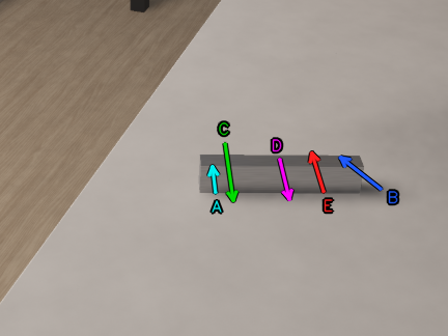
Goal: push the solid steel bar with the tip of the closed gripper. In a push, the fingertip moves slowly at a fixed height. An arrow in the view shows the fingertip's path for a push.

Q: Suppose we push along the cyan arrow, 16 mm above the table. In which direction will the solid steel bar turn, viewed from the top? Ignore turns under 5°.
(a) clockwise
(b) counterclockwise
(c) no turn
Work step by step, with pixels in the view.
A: The push goes from [215, 192] to [212, 166].
In the view, it goes mostly up.
The center of mass is at [280, 174].
The push's line passes left of the center of mass.
Pushing up, left of the center of mass, turns it clockwise.
Answer: a
